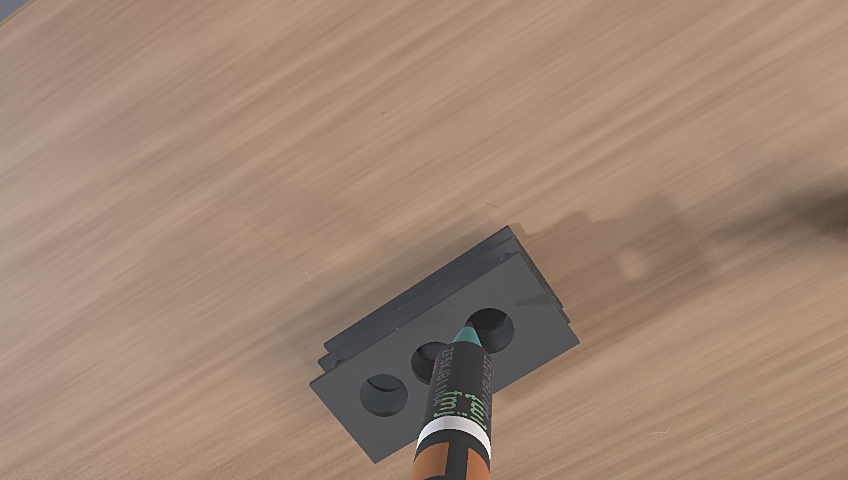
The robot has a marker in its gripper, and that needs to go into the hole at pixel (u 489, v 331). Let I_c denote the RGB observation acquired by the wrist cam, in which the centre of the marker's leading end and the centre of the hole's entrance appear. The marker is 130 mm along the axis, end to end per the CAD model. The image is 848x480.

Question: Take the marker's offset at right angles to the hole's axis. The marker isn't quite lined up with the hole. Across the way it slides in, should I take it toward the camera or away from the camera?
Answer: away
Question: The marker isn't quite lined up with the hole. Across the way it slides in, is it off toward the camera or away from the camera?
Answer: toward
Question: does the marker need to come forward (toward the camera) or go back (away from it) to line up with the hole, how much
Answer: back, 7 mm
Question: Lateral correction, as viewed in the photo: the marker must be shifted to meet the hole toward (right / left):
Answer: Right
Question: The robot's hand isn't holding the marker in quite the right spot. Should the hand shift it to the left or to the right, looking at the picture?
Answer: It should shift it to the right.
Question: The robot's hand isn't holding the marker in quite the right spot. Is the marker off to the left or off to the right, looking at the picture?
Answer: It's off to the left.
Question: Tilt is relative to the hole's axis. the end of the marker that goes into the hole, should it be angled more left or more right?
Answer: left
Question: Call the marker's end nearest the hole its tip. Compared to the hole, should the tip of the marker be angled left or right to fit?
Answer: Left.
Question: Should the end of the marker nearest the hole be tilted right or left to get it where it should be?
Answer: left
